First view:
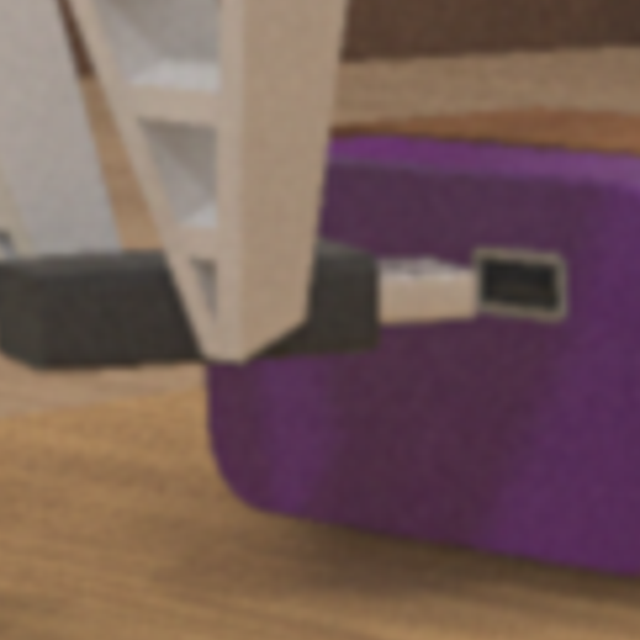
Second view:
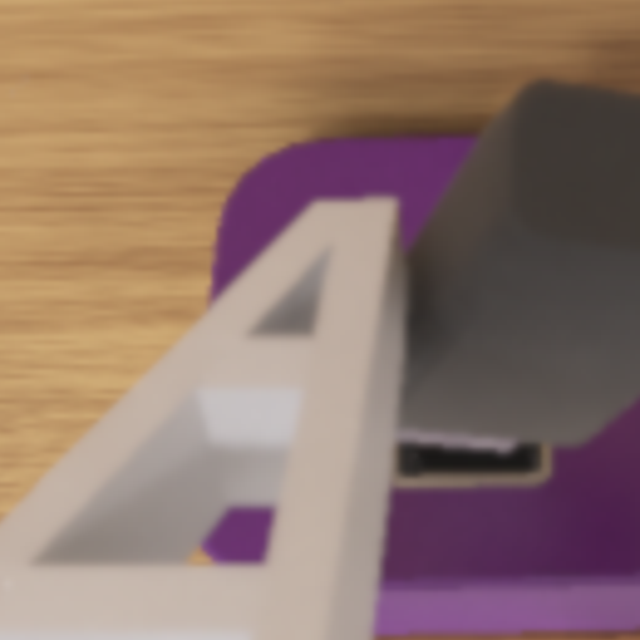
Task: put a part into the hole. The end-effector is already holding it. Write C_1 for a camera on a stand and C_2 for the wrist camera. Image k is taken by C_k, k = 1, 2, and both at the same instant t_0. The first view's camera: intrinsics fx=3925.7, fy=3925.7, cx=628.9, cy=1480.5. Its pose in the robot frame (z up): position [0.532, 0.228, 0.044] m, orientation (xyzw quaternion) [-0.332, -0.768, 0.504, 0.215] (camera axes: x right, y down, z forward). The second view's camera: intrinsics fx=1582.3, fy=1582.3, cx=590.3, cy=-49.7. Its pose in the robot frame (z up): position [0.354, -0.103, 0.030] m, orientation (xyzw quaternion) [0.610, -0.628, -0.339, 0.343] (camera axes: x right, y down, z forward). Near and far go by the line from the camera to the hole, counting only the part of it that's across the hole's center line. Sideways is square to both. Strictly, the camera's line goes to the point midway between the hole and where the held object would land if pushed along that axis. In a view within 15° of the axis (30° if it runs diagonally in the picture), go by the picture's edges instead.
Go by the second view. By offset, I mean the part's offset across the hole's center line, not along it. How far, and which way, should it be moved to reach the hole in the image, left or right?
2 mm right
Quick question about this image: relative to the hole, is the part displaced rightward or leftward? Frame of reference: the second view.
It's displaced leftward.
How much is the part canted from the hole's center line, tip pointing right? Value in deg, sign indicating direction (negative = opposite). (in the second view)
-18.8
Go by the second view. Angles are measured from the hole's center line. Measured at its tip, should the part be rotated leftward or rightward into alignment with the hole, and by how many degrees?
Rightward, 18.8°
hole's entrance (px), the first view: [518, 283]
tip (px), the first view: [453, 287]
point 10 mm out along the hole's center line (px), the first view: [453, 292]
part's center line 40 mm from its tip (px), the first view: [101, 310]
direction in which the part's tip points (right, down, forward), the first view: [0.89, -0.18, 0.41]
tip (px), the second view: [440, 416]
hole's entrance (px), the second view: [469, 445]
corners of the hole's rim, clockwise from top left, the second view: [398, 418], [541, 414], [541, 473], [395, 477]
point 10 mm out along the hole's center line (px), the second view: [458, 412]
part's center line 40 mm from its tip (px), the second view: [603, 234]
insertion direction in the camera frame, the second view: [0.02, 0.53, 0.85]
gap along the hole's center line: 11 mm
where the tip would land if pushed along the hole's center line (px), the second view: [453, 453]
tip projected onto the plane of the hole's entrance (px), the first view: [527, 278]
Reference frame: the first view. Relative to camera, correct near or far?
Far
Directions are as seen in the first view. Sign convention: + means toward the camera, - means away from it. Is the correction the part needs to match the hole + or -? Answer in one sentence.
The correction is -.
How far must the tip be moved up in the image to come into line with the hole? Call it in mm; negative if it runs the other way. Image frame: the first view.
0
